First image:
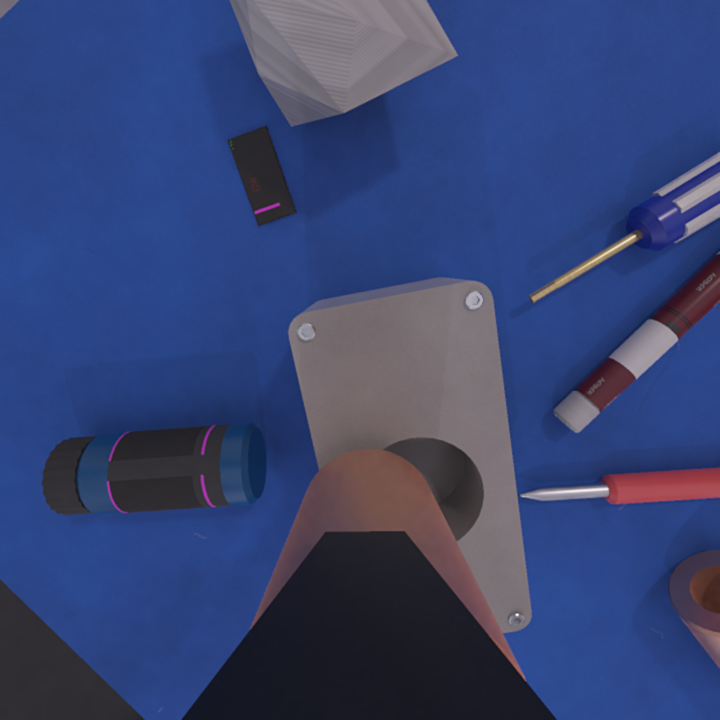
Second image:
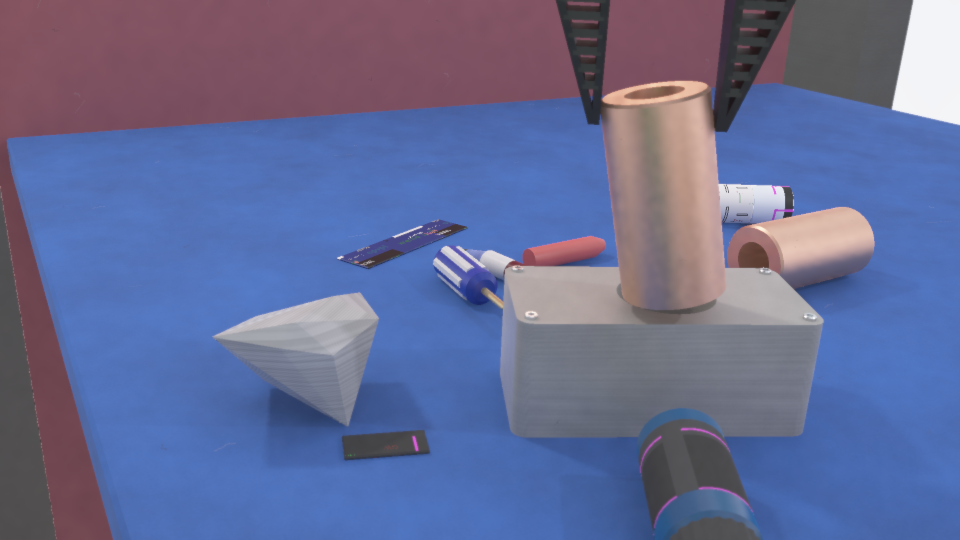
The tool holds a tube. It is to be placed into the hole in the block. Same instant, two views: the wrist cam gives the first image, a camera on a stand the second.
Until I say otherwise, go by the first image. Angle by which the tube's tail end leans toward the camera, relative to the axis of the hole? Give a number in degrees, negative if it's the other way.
11
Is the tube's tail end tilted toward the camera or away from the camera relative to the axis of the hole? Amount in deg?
11° toward
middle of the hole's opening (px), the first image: (420, 497)
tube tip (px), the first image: (368, 515)
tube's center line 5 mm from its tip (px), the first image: (369, 522)
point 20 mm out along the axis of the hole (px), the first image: (430, 536)
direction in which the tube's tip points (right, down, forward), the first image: [0.01, -0.01, 1.00]
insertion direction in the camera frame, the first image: [0.00, -0.21, 0.98]
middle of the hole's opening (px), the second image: (666, 294)
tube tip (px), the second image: (673, 289)
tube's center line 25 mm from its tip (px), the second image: (667, 228)
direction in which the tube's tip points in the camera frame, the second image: [0.16, 0.93, 0.34]
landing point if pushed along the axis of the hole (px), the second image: (671, 310)
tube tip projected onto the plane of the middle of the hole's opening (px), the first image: (368, 499)
